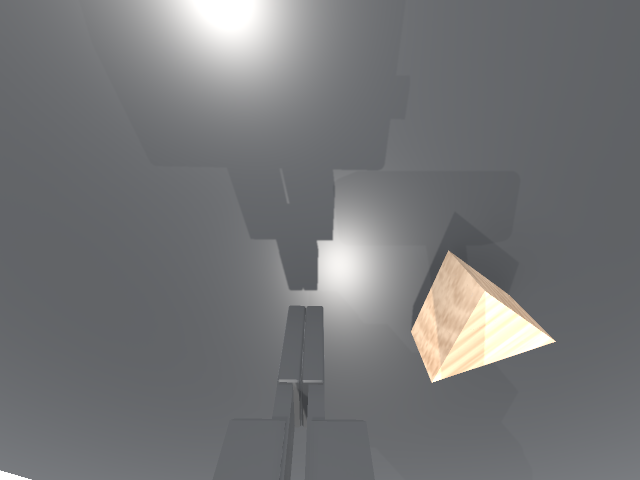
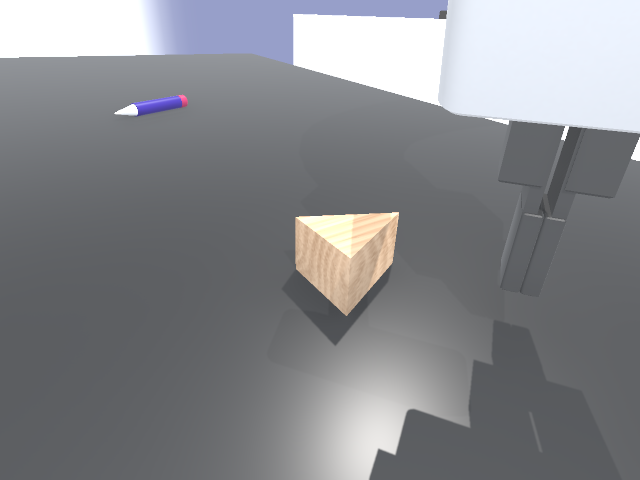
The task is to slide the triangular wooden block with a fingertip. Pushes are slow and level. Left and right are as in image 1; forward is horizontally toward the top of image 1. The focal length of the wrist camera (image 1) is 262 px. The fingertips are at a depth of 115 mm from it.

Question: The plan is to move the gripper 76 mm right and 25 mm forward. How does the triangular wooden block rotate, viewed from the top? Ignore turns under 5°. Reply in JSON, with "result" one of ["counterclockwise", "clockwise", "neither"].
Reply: {"result": "clockwise"}

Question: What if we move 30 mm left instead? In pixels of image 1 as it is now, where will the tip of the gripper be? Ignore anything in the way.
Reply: (238, 327)

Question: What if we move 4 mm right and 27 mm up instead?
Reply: (313, 385)
